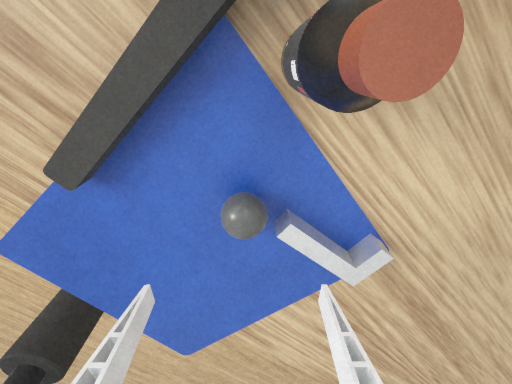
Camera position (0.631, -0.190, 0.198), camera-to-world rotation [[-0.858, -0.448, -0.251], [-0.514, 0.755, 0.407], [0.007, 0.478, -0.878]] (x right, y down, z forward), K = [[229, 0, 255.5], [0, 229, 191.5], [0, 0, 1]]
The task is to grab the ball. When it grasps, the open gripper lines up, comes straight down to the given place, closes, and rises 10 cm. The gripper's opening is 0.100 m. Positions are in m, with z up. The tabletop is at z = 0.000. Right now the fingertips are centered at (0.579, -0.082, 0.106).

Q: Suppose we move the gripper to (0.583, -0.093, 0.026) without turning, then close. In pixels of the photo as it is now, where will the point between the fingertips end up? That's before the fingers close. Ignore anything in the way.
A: (244, 205)

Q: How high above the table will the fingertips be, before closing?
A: 0.026 m

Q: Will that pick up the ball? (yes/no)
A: yes

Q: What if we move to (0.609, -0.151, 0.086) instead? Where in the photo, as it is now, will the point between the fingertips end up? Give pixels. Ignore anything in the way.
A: (251, 164)

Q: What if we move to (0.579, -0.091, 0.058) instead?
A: (246, 232)
